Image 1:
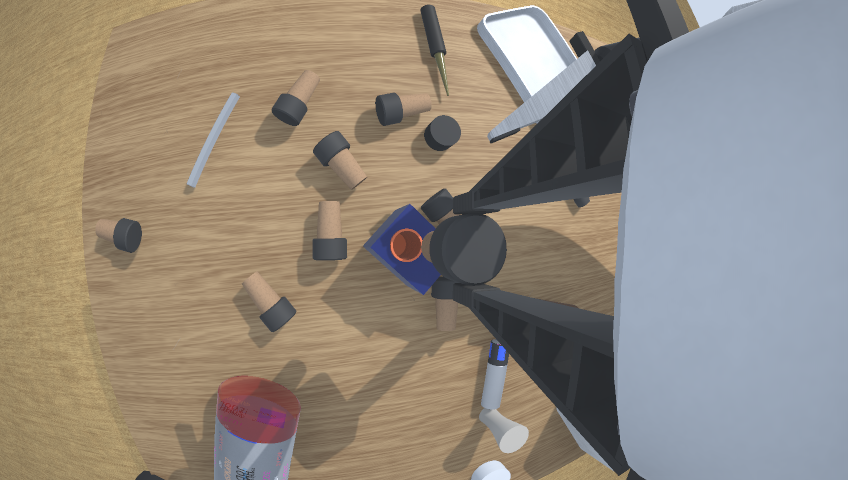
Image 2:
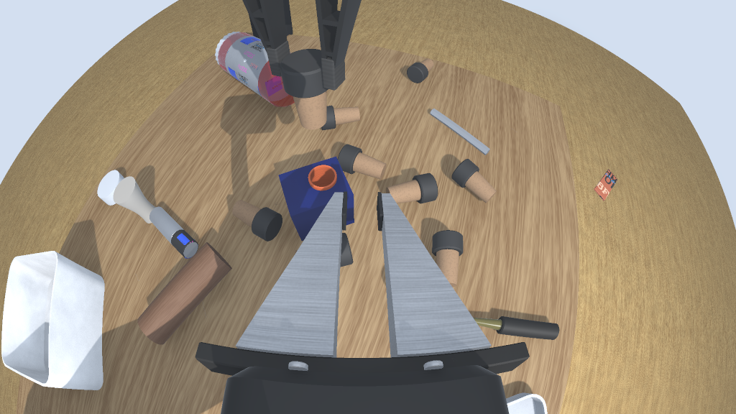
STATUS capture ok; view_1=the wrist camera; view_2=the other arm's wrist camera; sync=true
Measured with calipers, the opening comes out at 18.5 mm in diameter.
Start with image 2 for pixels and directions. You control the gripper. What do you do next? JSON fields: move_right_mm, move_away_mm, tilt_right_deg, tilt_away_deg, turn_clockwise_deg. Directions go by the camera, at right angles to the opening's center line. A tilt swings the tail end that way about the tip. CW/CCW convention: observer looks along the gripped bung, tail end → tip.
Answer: {"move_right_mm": -0.2, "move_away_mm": 0.0, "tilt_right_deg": 0, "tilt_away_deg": 0, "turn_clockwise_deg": 0}
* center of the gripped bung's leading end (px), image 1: (436, 247)
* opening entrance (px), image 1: (407, 245)
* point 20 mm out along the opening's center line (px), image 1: (415, 245)
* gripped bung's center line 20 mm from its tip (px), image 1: (453, 248)
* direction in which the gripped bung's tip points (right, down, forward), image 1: [-0.30, 0.00, 0.96]
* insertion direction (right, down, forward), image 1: [-0.30, 0.00, 0.95]
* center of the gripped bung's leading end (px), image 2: (313, 120)
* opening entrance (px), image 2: (322, 176)
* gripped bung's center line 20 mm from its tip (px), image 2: (309, 93)
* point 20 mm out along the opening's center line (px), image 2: (319, 159)
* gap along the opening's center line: 56.0 mm
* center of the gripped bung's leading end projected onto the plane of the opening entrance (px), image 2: (322, 176)
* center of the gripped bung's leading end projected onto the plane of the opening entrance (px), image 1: (407, 245)
